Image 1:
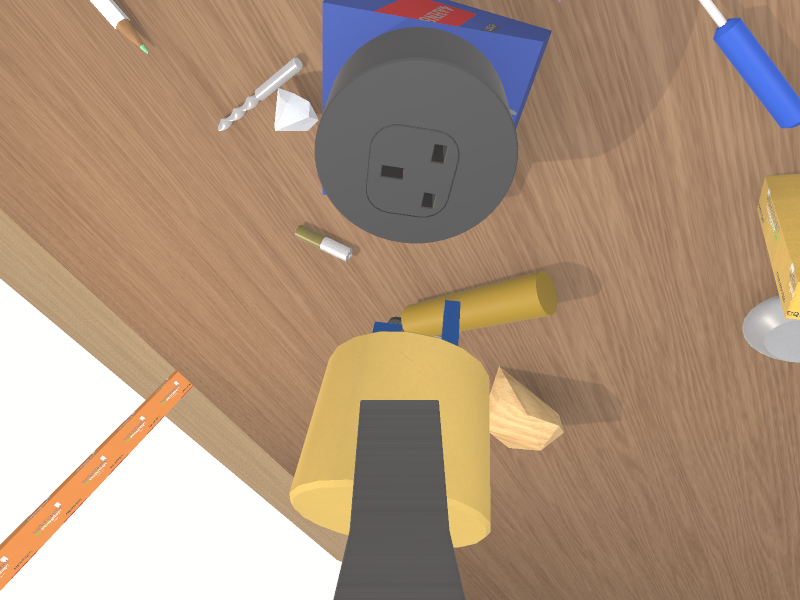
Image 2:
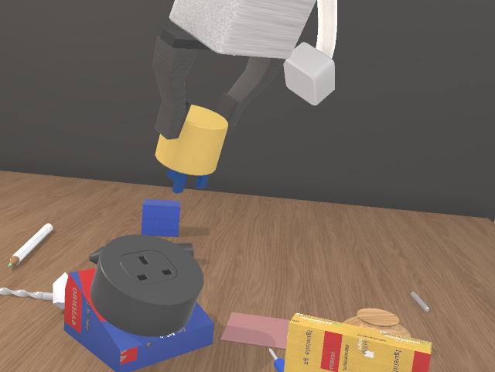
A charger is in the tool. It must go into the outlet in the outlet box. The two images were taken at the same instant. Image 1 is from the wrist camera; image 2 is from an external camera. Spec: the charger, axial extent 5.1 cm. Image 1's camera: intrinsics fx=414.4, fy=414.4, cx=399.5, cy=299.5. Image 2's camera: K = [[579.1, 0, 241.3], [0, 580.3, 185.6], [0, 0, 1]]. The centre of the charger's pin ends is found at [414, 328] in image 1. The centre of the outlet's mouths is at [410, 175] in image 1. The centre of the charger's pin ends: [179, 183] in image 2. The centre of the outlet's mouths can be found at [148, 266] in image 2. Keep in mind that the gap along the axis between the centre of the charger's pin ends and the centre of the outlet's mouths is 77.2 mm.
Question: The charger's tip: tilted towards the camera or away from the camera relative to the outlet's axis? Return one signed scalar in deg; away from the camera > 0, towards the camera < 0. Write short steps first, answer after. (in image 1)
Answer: Tip at [414, 328]
20 mm back along its center line: [406, 390]
If it were straight, that would be at [413, 391]
The difference has a component of 0.6 px towards the camera
At about 1.92 px/mm, that's 0.6 / 1.92 = 0.3 mm
Its back end leans asin(0.3 / 20) = 1° that way, so its tip points away from the camera
Final answer: 1

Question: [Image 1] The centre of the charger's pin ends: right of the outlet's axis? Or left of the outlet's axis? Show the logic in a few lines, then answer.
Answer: Tip at [414, 328], outlet at [410, 175]
Gap along the axis ≈ 77.2 mm
Pushed straight in, it lands at [418, 177]
Its miss has a component of 7.4 px right
Scale that way ≈ 2.45 px/mm
Offset = 7.4 / 2.45 = 3.0 mm
Final answer: Right

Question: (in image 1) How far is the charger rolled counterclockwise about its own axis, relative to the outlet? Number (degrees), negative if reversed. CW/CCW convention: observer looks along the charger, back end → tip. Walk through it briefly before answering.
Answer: Across its tip, its midline runs from [375, 324] to [455, 333]
Matched to the outlet, that would run from [375, 321] to [454, 336]
So it's rolled about 8° counterclockwise
Final answer: 8
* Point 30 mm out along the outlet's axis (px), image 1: [408, 221]
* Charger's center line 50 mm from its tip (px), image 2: [197, 116]
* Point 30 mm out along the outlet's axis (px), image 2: [159, 234]
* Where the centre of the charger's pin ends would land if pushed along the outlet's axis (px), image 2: [150, 269]

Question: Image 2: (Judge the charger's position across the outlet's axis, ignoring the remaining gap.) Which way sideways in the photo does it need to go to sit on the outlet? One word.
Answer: left
